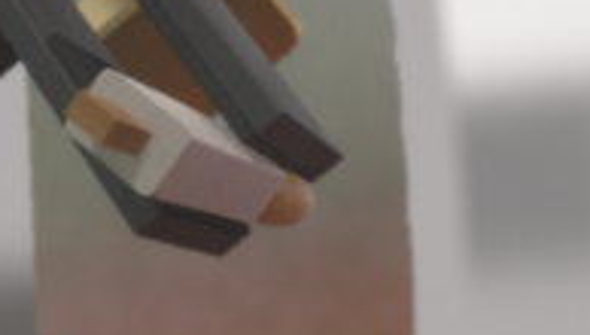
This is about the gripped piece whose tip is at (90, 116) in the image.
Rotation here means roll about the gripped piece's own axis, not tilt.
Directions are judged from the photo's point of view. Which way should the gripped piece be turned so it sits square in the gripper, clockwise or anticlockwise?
Clockwise
